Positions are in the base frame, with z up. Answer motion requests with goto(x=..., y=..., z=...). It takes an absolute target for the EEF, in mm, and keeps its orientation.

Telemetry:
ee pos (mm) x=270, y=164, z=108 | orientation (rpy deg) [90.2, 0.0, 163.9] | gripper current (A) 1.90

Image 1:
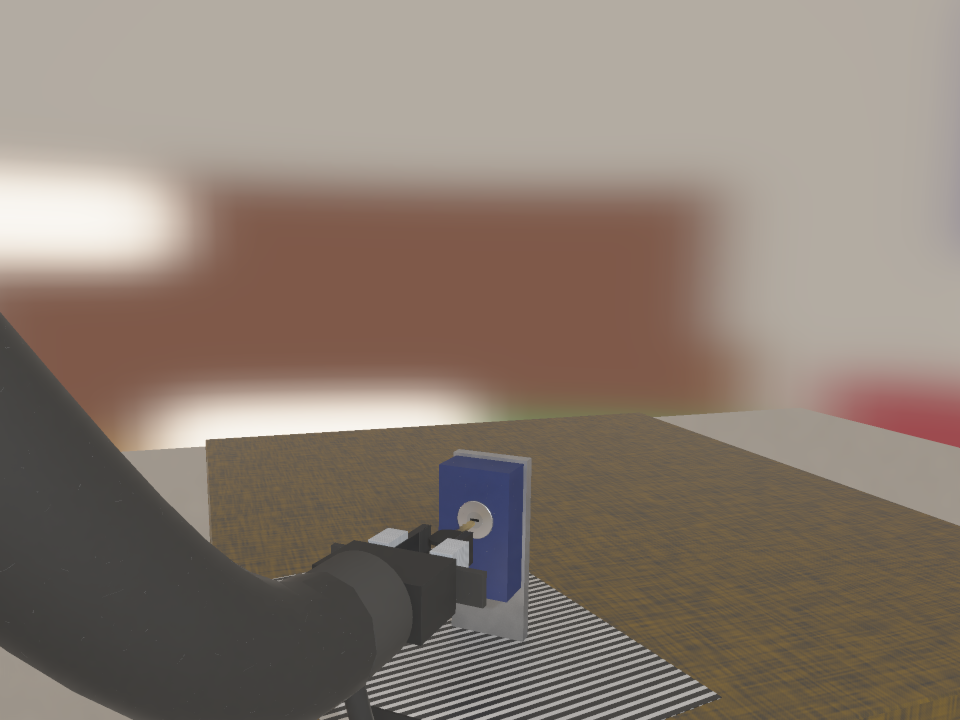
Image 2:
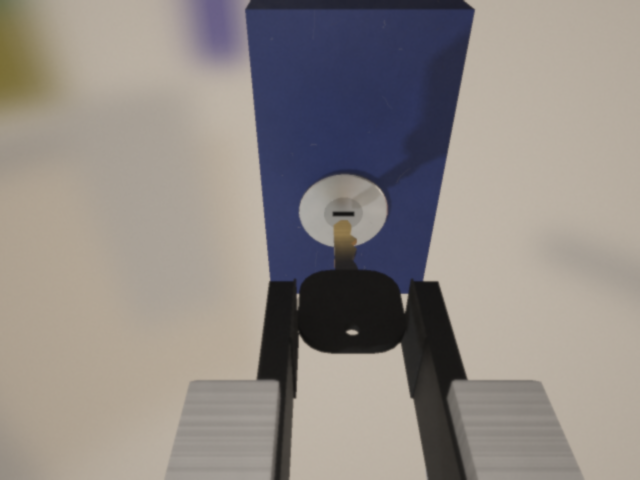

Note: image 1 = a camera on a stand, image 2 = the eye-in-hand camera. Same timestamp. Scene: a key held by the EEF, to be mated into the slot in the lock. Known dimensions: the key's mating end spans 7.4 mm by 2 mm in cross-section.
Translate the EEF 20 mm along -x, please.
goto(x=250, y=164, z=108)
